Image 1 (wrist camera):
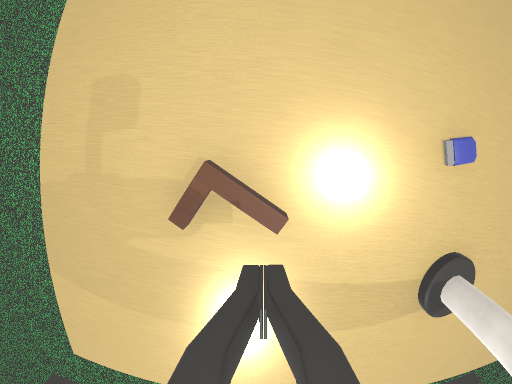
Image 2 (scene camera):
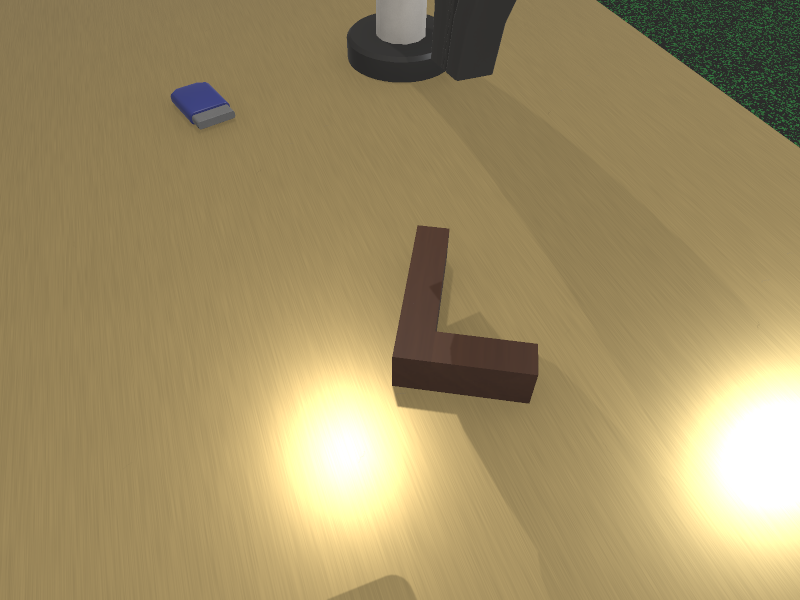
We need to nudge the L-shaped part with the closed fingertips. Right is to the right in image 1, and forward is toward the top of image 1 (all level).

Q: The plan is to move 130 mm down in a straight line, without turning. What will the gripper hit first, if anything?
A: The L-shaped part
